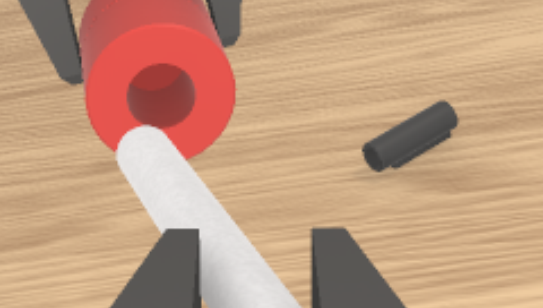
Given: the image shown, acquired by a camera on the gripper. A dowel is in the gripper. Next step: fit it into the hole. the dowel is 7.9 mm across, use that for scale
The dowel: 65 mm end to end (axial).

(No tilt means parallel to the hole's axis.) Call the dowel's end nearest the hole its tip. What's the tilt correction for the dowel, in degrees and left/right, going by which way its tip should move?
9° right

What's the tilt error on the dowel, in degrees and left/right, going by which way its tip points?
9° left

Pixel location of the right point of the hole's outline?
(195, 88)

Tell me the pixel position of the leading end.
(142, 150)

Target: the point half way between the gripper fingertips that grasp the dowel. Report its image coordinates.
(255, 268)

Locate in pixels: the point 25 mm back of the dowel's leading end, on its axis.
(187, 213)

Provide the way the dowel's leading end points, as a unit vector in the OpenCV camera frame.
[-0.28, -0.19, 0.94]

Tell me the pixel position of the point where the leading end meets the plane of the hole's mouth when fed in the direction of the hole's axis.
(136, 120)

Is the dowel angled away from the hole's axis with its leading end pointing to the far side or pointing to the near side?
Far side

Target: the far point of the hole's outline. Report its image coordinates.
(168, 127)

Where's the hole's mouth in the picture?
(161, 96)

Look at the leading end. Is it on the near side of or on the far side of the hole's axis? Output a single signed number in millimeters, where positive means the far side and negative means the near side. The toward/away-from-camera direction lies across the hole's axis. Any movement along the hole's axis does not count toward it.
3

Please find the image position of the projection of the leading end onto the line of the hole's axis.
(168, 125)
